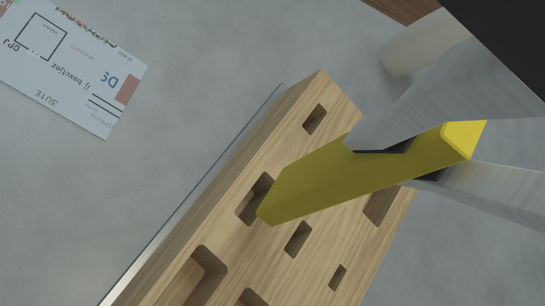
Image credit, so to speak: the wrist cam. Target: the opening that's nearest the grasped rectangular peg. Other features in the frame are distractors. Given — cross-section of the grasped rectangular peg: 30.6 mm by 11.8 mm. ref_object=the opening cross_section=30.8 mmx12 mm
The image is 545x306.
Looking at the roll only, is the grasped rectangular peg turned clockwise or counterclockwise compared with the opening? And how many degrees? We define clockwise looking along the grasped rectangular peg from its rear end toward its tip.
4° counterclockwise
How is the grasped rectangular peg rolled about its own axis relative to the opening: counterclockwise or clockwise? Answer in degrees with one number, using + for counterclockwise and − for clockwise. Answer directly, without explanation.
4
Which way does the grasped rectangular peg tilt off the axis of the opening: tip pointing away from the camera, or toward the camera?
Away
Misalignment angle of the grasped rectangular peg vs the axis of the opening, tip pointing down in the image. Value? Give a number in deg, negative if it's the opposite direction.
4
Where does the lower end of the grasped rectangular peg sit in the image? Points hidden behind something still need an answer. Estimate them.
[278, 196]
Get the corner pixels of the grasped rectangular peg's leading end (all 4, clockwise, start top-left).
[284, 167], [300, 180], [272, 226], [255, 213]
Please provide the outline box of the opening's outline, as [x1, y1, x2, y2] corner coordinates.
[233, 170, 279, 227]
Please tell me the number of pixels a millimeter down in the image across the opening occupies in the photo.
1.9
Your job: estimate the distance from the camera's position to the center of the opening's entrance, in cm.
28.0 cm
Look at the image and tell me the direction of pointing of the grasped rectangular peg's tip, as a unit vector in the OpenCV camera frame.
[-0.41, 0.27, 0.87]
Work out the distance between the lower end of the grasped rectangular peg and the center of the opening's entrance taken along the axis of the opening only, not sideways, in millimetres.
20
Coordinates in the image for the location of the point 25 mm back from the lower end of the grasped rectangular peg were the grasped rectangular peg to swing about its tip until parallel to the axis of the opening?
[307, 187]
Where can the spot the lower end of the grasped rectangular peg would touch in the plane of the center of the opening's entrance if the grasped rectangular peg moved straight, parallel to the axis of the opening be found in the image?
[258, 202]
